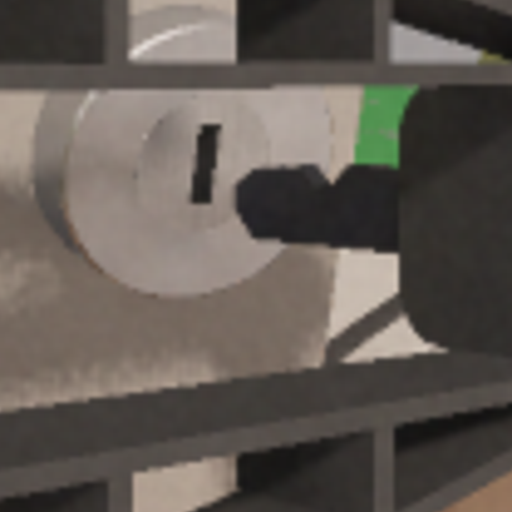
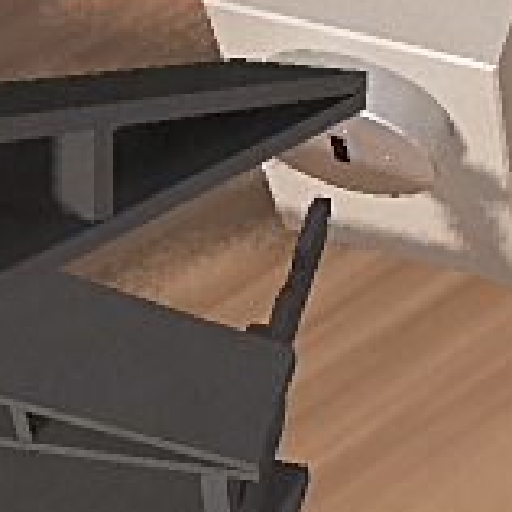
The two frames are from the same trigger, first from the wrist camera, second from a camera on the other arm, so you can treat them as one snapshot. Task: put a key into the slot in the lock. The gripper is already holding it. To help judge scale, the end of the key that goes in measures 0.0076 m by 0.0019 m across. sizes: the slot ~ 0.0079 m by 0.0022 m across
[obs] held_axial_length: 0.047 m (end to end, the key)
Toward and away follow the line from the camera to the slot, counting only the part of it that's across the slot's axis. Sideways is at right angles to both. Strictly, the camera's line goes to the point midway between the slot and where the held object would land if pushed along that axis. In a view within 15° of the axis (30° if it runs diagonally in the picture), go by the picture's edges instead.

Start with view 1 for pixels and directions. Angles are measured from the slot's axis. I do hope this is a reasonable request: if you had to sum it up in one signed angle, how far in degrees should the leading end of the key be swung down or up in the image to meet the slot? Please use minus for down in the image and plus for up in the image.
+16°

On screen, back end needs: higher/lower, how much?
Lower, 16°
